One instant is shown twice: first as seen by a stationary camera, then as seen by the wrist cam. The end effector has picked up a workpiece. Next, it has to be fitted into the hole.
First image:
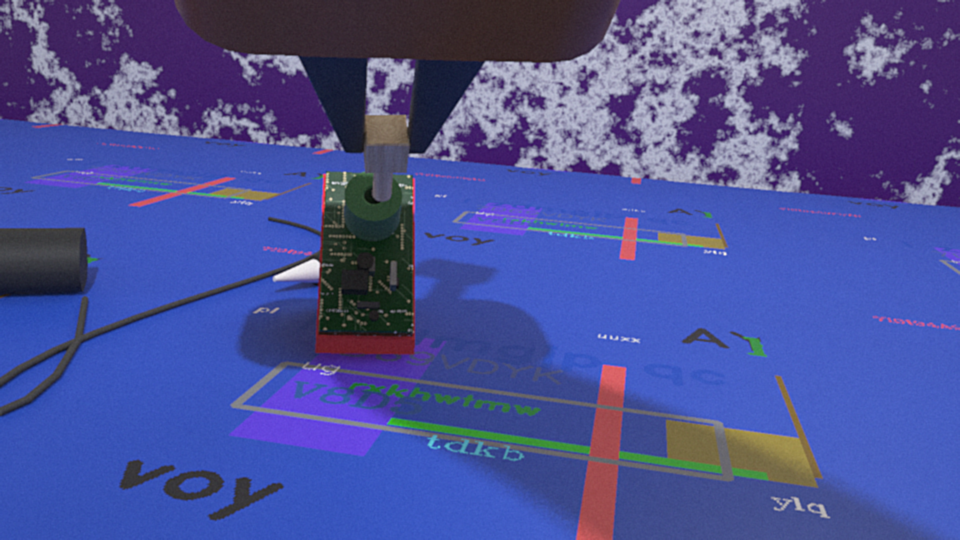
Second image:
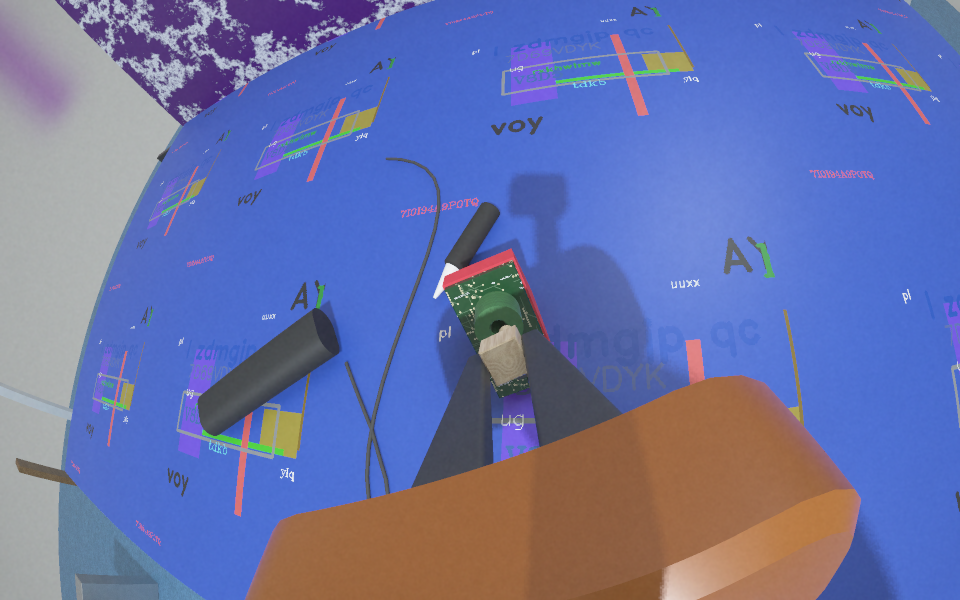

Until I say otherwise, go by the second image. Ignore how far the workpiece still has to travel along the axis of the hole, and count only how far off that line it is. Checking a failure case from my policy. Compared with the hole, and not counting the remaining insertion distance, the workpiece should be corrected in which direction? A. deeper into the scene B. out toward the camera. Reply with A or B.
B
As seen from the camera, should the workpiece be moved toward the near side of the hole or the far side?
near
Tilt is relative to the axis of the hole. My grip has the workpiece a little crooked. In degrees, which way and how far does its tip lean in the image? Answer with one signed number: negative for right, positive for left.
-3°
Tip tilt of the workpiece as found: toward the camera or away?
As found, the tip is tilted 10° away from the camera.
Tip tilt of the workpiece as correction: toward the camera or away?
As correction, the tip should be tilted 10° toward the camera.
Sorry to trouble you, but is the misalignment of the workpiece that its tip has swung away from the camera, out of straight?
Yes
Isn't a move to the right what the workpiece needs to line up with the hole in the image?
No
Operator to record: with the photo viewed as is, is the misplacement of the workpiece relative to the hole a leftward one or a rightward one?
Rightward
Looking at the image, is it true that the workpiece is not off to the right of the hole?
No
